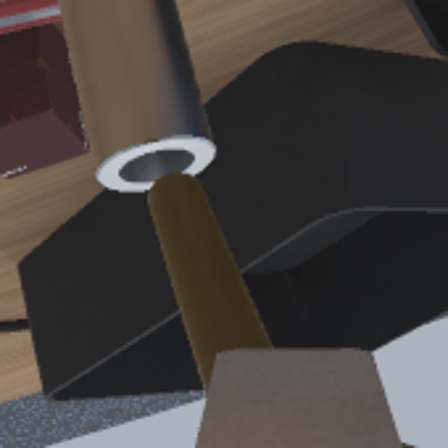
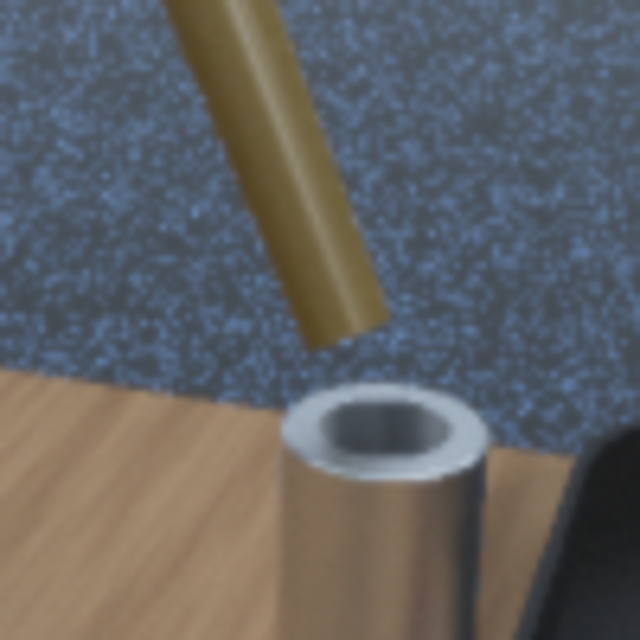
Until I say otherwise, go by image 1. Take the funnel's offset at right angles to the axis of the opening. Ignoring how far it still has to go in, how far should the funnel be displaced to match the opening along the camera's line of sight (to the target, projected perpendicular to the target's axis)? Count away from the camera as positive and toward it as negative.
+5.3 mm

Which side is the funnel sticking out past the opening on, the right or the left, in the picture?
right

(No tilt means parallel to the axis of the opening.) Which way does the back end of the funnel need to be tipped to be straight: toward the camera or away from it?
The back end needs to be tipped away from the camera.

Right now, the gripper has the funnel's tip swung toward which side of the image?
Left

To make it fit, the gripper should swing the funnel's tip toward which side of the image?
Right

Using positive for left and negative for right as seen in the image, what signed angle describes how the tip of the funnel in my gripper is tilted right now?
3°
